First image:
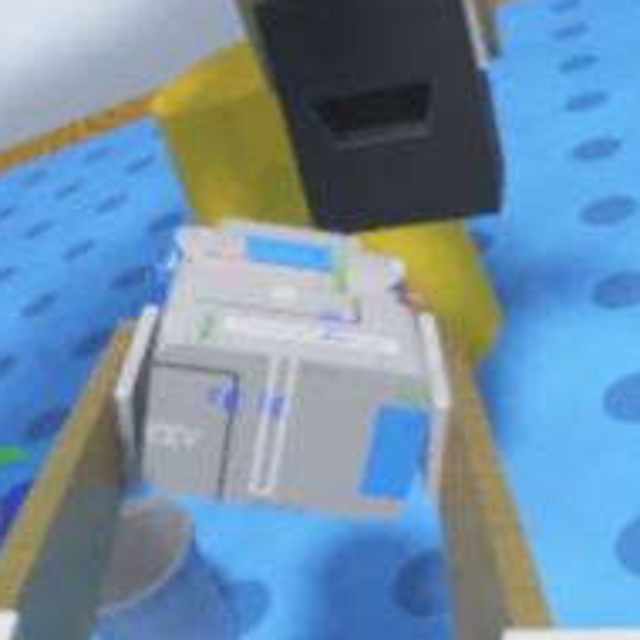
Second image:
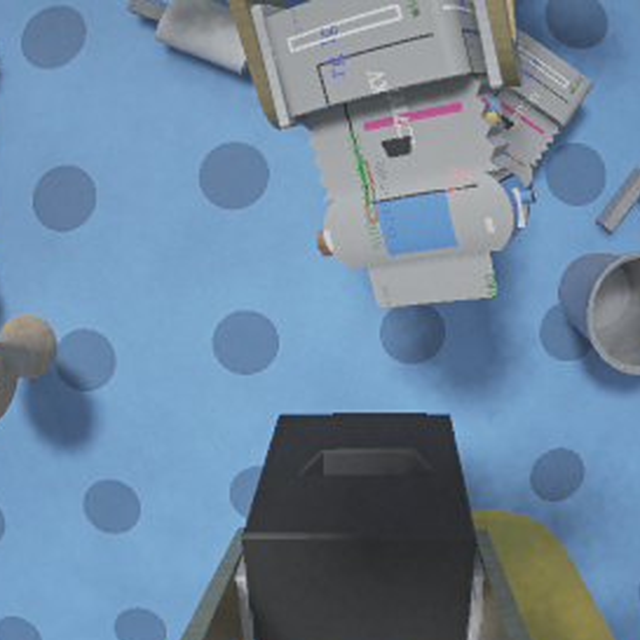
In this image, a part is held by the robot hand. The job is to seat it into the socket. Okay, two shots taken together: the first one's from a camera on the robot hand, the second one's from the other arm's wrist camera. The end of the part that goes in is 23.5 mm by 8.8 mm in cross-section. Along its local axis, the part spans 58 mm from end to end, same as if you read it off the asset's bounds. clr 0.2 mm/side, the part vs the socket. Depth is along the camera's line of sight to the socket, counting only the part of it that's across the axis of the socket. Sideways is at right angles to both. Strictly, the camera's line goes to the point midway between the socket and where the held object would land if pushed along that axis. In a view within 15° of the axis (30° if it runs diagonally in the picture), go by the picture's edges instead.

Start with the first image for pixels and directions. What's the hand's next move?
Tilt the part's tail end 10.8° to the left and 8.3° further from the camera, pivoting on its tip. Twist it 24.0° anticlockwise, as seen from its tail end. Shift the part 2.9 mm to the right and 18.5 mm nearer to the camera. Then guide it straight in.
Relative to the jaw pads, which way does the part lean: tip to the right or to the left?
left
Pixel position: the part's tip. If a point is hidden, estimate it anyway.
(284, 249)
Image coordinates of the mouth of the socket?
(374, 115)
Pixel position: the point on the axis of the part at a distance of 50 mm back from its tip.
(285, 403)
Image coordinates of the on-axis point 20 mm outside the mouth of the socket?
(356, 150)
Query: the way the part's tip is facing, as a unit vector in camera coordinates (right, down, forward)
[-0.02, -0.49, 0.87]
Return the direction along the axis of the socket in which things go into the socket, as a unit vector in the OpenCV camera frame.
[0.21, -0.52, 0.83]
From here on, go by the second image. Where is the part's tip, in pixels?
(443, 295)
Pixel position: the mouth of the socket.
(367, 461)
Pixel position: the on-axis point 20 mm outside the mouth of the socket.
(366, 360)
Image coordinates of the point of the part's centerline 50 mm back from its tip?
(380, 34)
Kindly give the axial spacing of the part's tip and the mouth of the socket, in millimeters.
28.8 mm
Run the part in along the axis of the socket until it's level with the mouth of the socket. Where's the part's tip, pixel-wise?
(438, 433)
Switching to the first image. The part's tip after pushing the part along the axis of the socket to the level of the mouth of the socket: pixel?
(318, 187)
